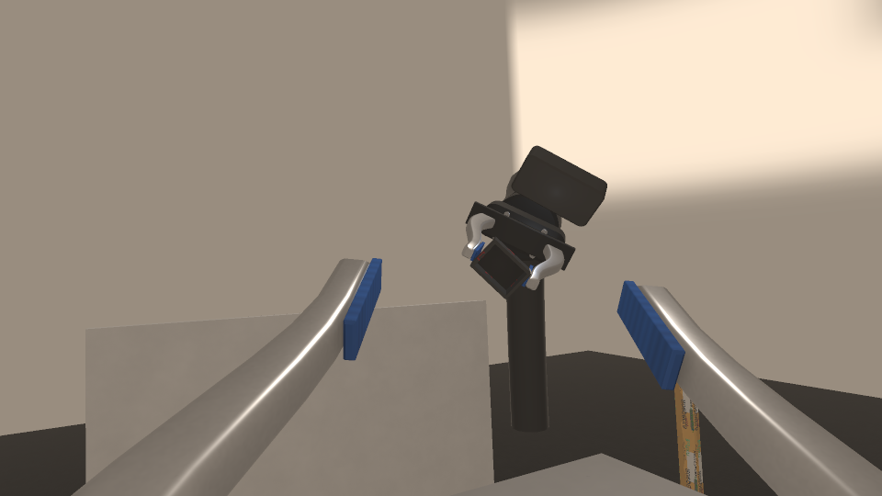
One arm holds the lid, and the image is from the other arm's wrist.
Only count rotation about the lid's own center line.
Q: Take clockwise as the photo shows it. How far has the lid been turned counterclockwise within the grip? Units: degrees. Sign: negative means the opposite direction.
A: -18.1
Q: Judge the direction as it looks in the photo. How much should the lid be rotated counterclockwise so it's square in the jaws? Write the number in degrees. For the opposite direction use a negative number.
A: 18.1
